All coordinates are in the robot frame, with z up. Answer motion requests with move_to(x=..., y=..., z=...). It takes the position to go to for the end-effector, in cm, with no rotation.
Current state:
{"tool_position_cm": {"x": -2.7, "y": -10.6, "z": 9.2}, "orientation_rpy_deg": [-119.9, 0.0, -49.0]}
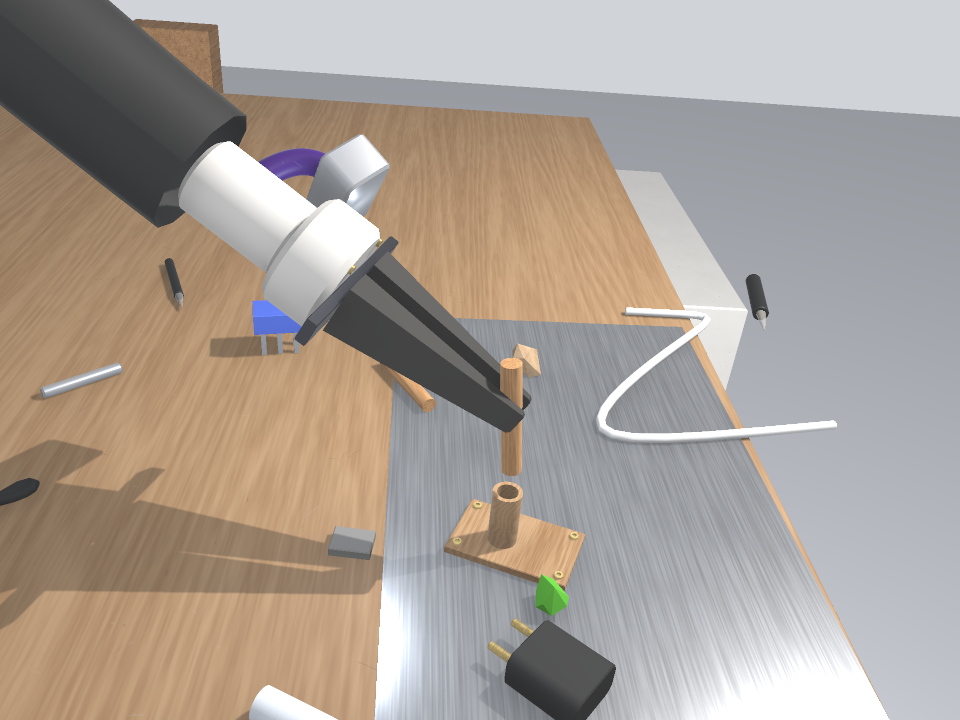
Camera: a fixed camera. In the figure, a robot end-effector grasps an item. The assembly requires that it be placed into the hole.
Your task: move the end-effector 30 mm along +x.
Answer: move_to(x=0.3, y=-10.6, z=9.2)
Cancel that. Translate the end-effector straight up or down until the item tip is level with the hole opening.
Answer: move_to(x=-2.7, y=-10.6, z=7.6)
